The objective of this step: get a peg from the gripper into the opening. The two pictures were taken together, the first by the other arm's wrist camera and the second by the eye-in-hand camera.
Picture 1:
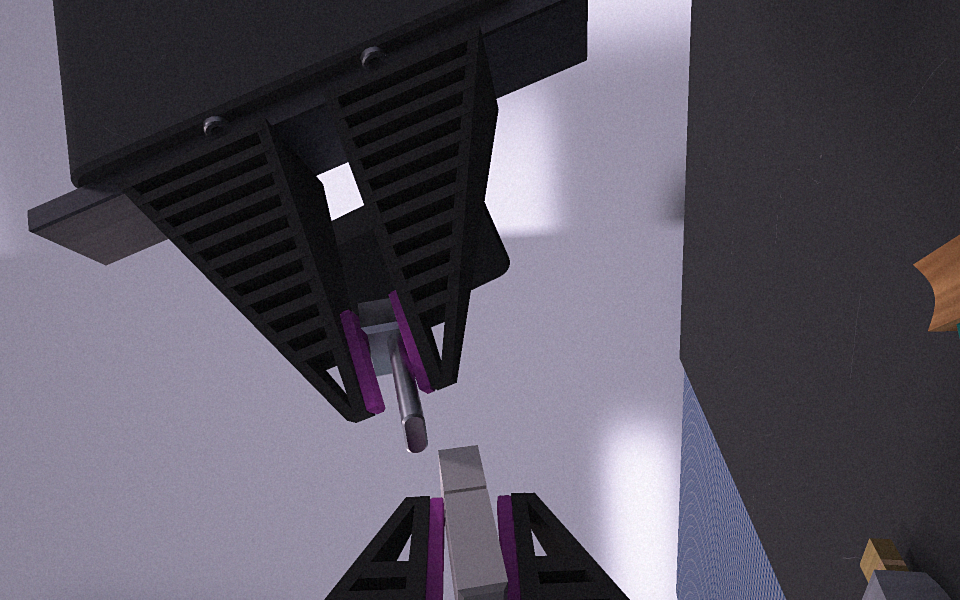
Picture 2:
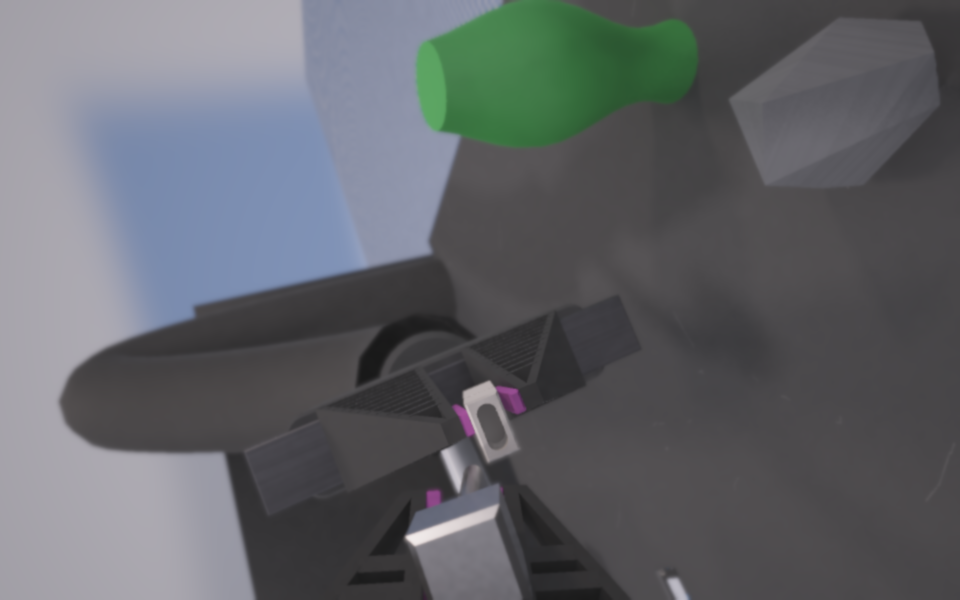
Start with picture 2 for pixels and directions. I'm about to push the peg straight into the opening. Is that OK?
No. Tilt the peg's back end 4° right, pivoting on its tip. Turn it 3° counterclockwise, as seen from its back end. Move the peg 3 mm right and 11 mm up in the image. Then guide it straight in.
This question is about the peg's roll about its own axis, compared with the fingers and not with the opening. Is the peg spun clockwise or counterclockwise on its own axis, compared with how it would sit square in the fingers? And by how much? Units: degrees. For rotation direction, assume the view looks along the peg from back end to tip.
counterclockwise, 17°
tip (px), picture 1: (415, 435)
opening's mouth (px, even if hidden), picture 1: (458, 470)
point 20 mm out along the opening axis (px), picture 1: (444, 390)
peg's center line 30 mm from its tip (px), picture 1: (393, 327)
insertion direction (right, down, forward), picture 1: [0.17, 0.52, -0.84]
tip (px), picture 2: (477, 487)
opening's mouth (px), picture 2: (492, 426)
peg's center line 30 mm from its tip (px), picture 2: (469, 562)
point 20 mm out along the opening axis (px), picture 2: (501, 449)
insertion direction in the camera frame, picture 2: [-0.04, 0.07, 1.00]
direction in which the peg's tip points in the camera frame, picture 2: [0.03, 0.04, 1.00]
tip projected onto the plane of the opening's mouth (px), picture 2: (477, 487)
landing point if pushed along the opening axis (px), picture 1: (415, 436)
